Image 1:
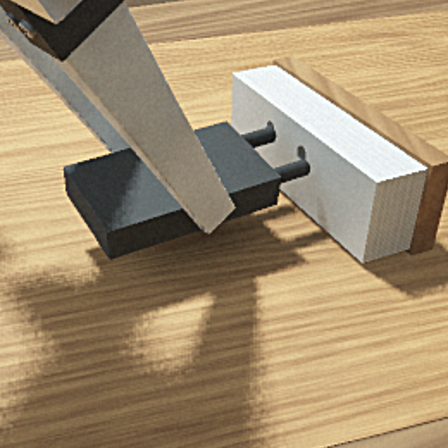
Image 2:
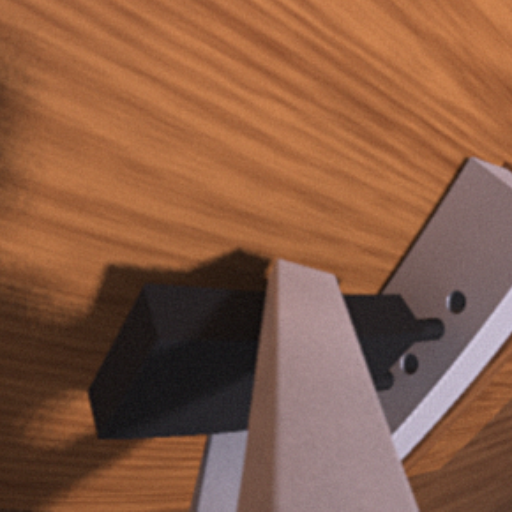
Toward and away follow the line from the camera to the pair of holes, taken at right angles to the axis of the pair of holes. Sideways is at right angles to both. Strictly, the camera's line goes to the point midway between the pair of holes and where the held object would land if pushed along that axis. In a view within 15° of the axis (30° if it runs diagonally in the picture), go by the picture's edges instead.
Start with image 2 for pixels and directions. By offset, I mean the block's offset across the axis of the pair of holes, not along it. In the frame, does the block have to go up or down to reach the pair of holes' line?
It has to go up in the frame.
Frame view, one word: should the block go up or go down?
up
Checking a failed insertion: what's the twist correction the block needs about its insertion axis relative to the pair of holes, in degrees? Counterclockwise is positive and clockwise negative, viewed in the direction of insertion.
8°
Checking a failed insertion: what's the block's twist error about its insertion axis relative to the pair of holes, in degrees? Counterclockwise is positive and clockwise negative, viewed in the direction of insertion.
-8°
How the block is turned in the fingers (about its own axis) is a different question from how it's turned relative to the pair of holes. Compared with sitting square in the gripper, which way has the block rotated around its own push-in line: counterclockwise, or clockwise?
It has rotated clockwise, by 11 degrees.
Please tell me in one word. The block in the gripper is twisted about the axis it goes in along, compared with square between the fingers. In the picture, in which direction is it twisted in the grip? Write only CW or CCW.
CW
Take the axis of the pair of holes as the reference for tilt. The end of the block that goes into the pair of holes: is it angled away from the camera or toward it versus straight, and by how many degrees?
Toward the camera, 3°
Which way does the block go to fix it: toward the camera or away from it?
Toward the camera, 5 mm.
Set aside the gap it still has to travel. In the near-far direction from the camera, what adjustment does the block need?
Move it nearer the camera.
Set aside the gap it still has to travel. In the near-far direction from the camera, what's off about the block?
It's too far from the camera.
